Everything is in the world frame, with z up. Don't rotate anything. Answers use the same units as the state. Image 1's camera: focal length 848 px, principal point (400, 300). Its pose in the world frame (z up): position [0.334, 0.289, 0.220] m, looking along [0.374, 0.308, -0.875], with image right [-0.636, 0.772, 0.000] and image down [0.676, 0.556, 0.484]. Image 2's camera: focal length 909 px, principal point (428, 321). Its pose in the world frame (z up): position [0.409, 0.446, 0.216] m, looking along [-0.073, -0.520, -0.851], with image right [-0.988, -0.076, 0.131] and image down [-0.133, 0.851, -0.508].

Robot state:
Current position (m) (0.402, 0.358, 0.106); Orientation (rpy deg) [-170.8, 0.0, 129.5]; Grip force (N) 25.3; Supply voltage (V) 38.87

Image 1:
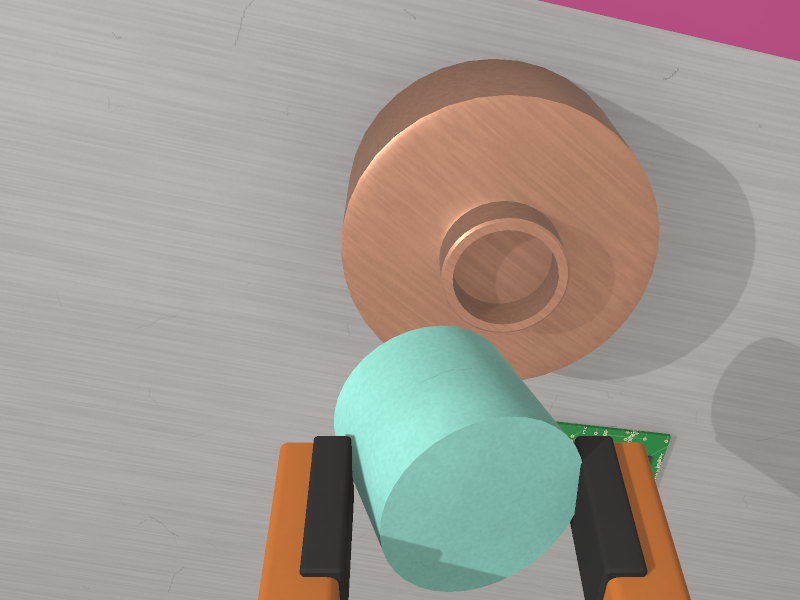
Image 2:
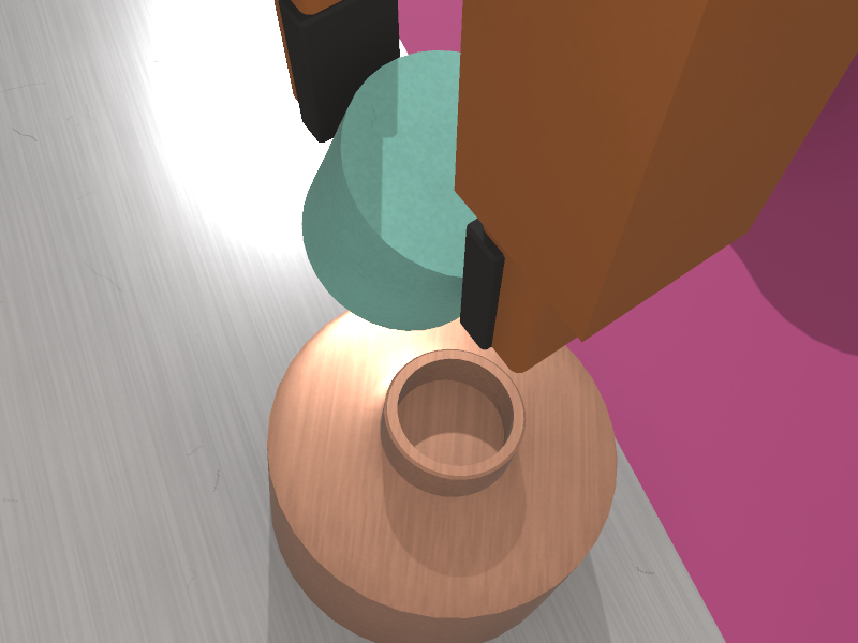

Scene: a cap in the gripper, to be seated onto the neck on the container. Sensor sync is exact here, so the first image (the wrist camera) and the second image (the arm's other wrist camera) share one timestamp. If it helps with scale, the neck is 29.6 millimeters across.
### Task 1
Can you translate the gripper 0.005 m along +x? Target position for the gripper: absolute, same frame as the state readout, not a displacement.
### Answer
(0.407, 0.358, 0.106)

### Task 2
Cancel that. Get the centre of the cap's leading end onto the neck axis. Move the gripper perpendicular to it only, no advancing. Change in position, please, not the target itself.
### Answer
(-0.017, 0.012, 0.000)
